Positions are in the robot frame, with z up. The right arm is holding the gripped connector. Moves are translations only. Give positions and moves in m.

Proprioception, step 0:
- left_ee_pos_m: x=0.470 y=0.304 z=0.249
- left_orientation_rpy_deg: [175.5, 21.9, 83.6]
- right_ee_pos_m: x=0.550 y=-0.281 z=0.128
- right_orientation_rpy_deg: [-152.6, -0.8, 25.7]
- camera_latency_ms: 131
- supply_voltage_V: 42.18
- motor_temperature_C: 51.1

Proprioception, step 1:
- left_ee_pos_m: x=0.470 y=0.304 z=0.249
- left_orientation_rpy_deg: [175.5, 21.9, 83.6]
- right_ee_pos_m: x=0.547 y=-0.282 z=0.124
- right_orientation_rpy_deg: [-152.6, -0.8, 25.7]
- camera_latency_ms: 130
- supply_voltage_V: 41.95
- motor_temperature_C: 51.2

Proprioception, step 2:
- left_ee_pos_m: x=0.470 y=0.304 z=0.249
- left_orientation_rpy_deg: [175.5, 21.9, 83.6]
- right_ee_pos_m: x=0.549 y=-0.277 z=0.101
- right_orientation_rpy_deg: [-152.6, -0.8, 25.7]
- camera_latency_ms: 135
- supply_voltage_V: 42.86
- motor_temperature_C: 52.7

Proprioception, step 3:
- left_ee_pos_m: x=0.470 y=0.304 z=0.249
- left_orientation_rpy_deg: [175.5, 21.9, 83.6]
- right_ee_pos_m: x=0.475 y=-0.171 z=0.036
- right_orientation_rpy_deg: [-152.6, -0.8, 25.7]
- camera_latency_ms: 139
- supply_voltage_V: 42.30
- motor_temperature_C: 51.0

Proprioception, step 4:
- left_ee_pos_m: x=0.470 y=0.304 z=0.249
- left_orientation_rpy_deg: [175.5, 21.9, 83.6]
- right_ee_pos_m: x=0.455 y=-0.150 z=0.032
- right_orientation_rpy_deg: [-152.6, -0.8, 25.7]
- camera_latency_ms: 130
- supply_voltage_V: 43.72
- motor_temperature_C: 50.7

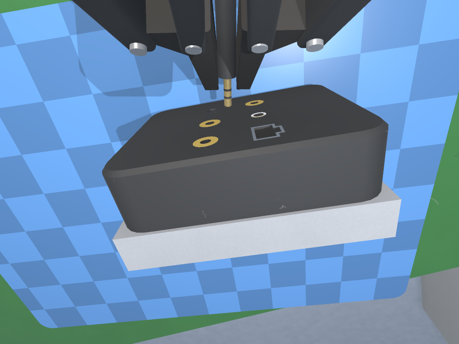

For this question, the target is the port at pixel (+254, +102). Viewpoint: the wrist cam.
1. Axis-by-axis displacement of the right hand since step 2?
x=-0.094 y=0.127 z=-0.069
